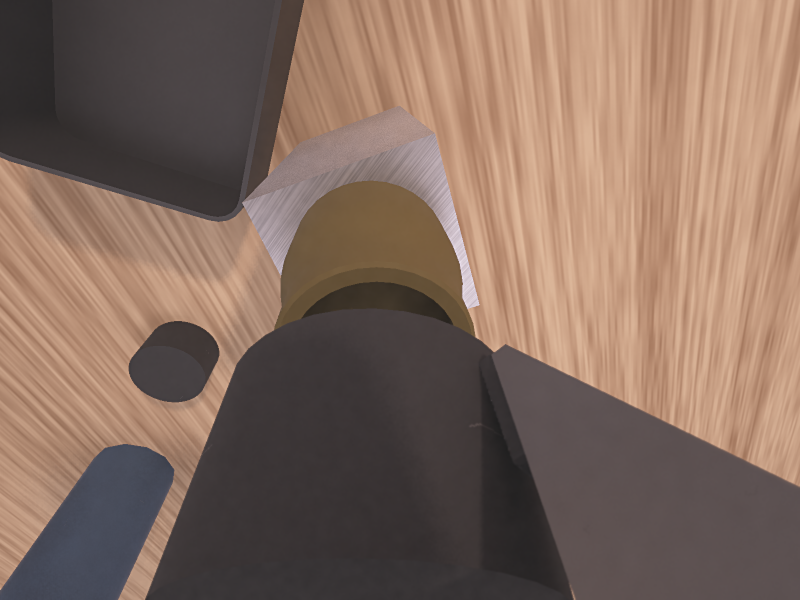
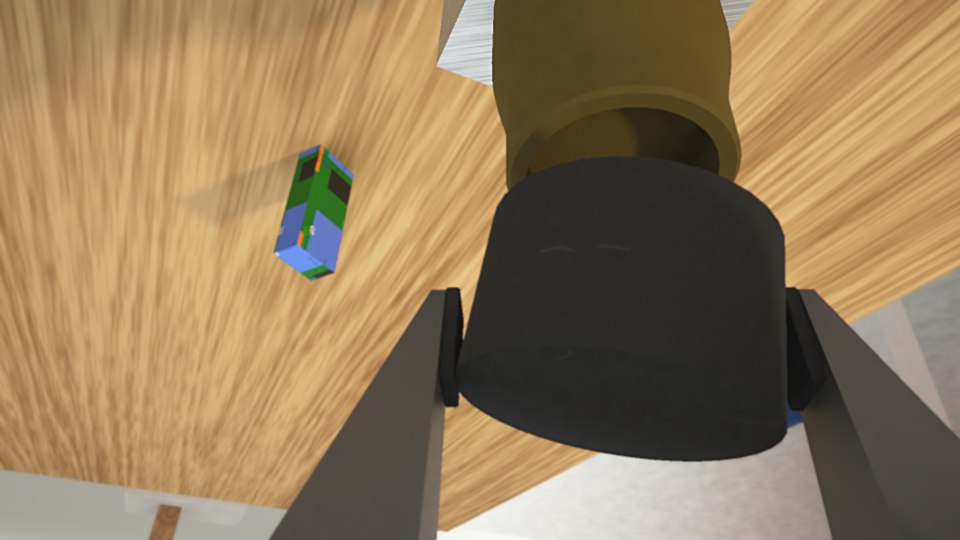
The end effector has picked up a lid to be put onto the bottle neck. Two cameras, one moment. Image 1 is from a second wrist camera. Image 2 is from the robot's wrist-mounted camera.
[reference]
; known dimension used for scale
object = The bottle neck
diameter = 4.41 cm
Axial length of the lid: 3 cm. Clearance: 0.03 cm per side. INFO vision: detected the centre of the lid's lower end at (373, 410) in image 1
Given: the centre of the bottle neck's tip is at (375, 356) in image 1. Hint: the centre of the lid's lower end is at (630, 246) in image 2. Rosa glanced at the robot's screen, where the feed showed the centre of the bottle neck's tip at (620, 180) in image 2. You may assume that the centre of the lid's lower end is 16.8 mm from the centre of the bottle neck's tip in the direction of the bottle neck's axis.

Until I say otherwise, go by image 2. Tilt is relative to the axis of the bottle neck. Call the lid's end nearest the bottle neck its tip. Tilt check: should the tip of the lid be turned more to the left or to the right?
left
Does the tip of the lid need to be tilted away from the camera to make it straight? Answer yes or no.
yes
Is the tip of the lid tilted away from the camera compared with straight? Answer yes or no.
no
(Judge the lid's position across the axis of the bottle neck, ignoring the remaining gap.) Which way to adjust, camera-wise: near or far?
Far.
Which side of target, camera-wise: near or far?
Near.
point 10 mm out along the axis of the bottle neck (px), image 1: (377, 388)
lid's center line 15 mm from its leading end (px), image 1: (369, 497)
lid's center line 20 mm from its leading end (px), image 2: (617, 351)
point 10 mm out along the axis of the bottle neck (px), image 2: (625, 220)
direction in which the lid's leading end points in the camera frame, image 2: [0.21, -0.86, 0.47]
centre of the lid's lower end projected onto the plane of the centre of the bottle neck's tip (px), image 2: (621, 175)
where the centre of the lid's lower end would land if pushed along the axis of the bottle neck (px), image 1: (371, 353)
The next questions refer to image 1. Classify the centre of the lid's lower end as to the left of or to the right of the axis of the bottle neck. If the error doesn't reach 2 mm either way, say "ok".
ok
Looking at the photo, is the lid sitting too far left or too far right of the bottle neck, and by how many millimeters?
Too far left, 0.9 mm
